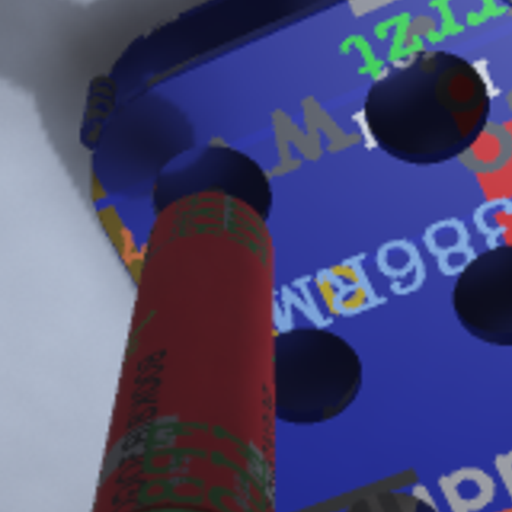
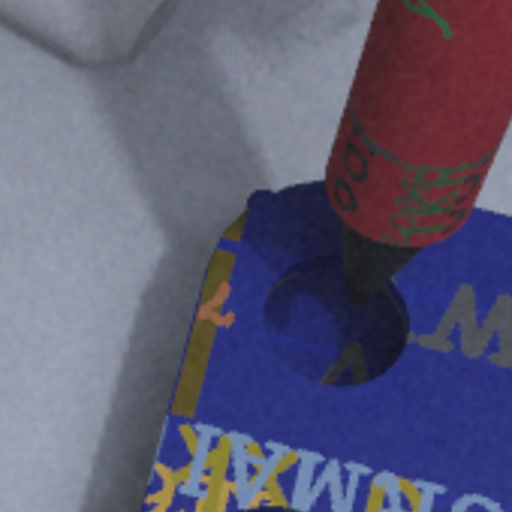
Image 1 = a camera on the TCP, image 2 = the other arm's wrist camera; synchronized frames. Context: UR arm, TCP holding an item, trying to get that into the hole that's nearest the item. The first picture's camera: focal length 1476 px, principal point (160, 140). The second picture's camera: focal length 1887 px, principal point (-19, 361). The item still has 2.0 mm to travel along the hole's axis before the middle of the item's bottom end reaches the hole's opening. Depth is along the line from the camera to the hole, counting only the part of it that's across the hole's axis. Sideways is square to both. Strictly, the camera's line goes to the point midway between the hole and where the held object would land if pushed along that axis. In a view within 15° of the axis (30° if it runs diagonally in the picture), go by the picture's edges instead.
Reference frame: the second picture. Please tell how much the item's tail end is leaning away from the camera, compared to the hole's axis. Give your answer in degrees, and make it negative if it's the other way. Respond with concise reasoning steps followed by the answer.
Leading end at (355, 301)
50 mm back along its center line: (444, 63)
If it were straight, that would be at (430, 103)
The difference has a component of 43.6 px away from the camera
At about 7.55 px/mm, that's 43.6 / 7.55 = 5.8 mm
Its tail end leans asin(5.8 / 50) = 7° that way, so its leading end points towards the camera
Final answer: 7
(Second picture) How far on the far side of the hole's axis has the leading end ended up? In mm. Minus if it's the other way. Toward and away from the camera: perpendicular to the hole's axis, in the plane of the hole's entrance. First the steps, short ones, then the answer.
The second picture: leading end at (355, 301), hole at (336, 319)
The first picture: leading end at (215, 189), hole at (211, 199)
Let g be the gap along the axis, d the offset away from the second picture's camera, and s the offset to the right in the second picture
s ≈ 1.6 mm
In the second picture it looks 3.2 mm out along the axis: 0.46 g + 0.89 d - 0.01 s = 3.2
In the first picture it looks -1.7 mm out along the axis: 0.45 g - 0.85 d - 0.28 s = -1.7
Solving: g = 2.0 mm, d = 2.6 mm
Final answer: 2.6
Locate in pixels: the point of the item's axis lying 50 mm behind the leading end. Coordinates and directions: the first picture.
(203, 318)
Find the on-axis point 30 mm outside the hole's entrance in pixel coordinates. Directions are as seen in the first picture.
(212, 291)
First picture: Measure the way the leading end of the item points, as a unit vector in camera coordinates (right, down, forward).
[0.07, -0.31, 0.95]
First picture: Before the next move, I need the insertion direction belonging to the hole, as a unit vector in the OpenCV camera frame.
[0.03, -0.41, 0.91]
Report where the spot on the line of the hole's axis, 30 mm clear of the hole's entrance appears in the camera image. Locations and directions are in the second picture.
(375, 213)
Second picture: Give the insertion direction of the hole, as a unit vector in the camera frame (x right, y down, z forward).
[0.01, 0.41, 0.91]
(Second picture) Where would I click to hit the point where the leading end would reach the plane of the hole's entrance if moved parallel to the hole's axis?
(353, 307)
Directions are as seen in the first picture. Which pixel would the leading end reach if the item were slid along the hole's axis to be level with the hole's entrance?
(215, 183)
